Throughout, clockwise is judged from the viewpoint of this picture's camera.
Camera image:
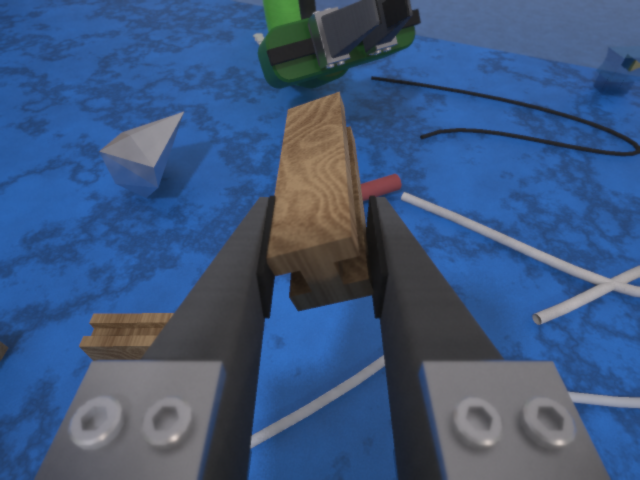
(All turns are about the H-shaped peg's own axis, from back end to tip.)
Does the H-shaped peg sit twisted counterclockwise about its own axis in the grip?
Yes
